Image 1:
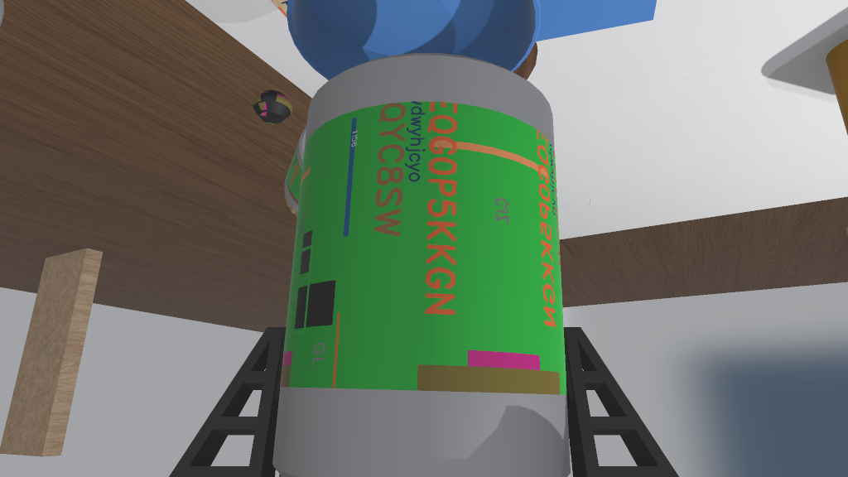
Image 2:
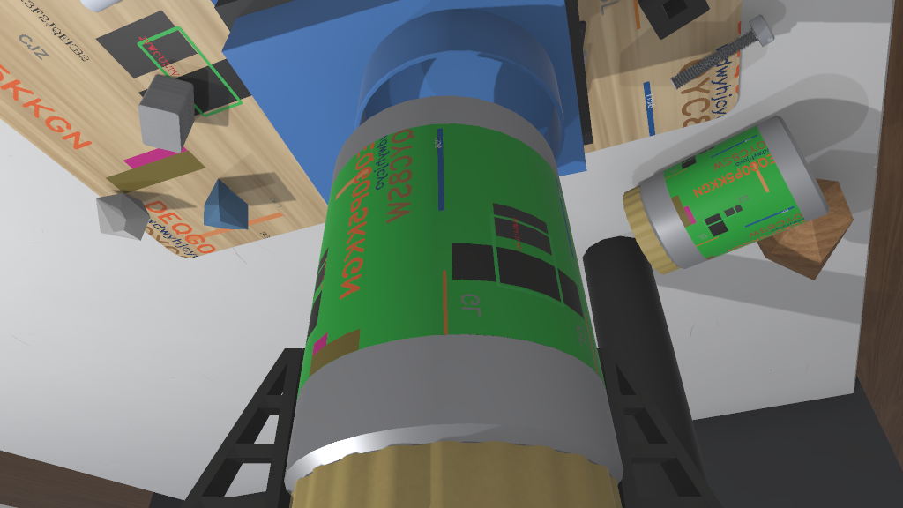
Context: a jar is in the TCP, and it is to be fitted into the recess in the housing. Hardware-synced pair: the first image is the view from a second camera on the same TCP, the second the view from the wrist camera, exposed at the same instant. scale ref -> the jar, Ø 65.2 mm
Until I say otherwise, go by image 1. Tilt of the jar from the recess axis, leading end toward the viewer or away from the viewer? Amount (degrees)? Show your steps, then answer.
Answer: Leading end at (430, 123)
50 mm back along its center line: (425, 304)
If it were straight, that would be at (430, 303)
The difference has a component of 1.3 px away from the viewer
At about 0.8 px/mm, that's 1.3 / 0.8 = 1.6 mm
Its back end leans asin(1.6 / 50) = 2° that way, so its leading end points toward the viewer
=> 2 degrees toward
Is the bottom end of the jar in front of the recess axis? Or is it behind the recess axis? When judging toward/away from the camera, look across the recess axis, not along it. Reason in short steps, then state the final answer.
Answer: Image 1: leading end at (430, 123), recess at (414, 36)
Image 2: leading end at (445, 185), recess at (459, 144)
Let g be the gap along the axis, d the offset away from image 1's camera, and s the offset to the right in image 1
s ≈ 4.4 mm
In image 1 it looks 22.1 mm out along the axis: 0.77 g + 0.64 d - 0.01 s = 22.1
In image 2 it looks 11.7 mm out along the axis: 0.66 g - 0.75 d - 0.02 s = 11.7
Solving: g = 24.2 mm, d = 5.5 mm
=> behind
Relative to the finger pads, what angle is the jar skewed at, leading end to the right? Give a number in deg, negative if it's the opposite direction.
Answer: +2
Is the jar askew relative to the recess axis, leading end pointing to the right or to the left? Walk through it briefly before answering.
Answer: Leading end at (430, 123)
50 mm back along its center line: (425, 304)
If it were straight, that would be at (430, 303)
The difference has a component of 5.4 px to the left
At about 4.08 px/mm, that's 5.4 / 4.08 = 1.3 mm
Its back end leans asin(1.3 / 50) = 1° that way, so its leading end points to the right
=> right
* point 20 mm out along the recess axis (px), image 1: (413, 98)
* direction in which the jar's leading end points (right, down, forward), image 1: [0.03, -0.96, 0.28]
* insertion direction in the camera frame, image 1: [0.00, -0.95, 0.32]
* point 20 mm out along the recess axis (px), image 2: (460, 188)
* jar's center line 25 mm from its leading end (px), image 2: (447, 250)
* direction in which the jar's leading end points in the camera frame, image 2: [-0.03, -0.77, 0.63]
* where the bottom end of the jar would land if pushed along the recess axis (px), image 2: (446, 131)
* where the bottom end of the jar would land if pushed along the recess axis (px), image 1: (429, 49)
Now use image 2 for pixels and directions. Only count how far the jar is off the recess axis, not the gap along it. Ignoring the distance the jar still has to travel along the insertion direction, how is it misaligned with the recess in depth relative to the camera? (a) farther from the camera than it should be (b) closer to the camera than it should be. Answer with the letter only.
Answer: b
